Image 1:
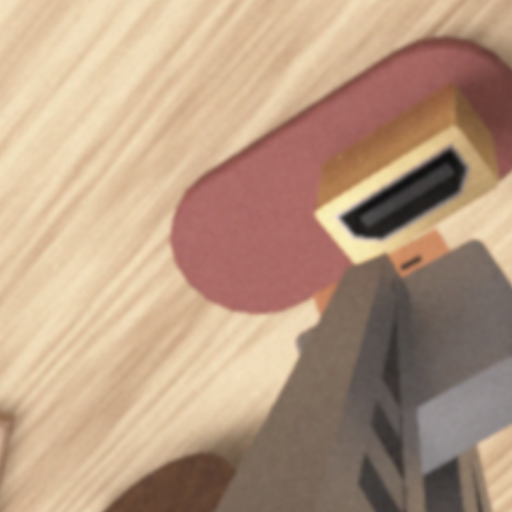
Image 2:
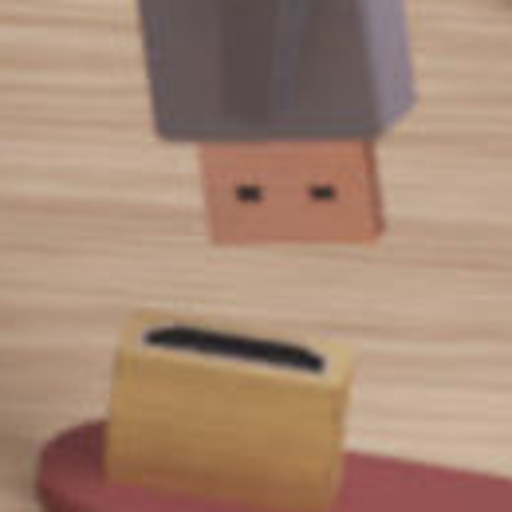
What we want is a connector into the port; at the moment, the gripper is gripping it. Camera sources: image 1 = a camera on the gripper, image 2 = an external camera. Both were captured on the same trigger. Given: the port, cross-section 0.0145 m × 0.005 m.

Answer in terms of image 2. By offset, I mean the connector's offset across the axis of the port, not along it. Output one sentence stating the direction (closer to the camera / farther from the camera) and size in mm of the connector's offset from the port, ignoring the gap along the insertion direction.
The connector is 1 mm farther from the camera.
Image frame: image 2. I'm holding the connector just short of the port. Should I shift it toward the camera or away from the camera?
I should shift it toward the camera.
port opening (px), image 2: (236, 347)
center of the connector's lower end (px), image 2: (302, 235)
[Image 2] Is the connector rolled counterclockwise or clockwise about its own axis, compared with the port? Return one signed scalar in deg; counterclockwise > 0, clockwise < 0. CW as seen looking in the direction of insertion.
-10
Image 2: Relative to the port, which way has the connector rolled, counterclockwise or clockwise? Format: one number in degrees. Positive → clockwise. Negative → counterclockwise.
10
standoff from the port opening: 10 mm
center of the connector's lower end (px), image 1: (383, 277)
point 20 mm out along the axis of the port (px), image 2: (261, 111)
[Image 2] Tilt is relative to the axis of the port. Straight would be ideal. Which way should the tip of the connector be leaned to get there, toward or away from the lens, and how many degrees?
Away from the lens, 4°
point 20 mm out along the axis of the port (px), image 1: (407, 303)
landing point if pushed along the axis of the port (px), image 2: (289, 347)
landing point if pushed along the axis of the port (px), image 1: (385, 230)
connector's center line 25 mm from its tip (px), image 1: (446, 405)
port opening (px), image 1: (407, 199)
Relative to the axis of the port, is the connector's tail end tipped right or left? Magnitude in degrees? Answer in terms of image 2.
left, 14°
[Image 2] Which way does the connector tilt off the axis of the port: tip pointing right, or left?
right
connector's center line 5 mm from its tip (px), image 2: (293, 175)
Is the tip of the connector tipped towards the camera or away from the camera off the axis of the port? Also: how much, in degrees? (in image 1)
away, 6°
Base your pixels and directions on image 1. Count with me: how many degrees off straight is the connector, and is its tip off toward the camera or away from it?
6 degrees, away from the camera.
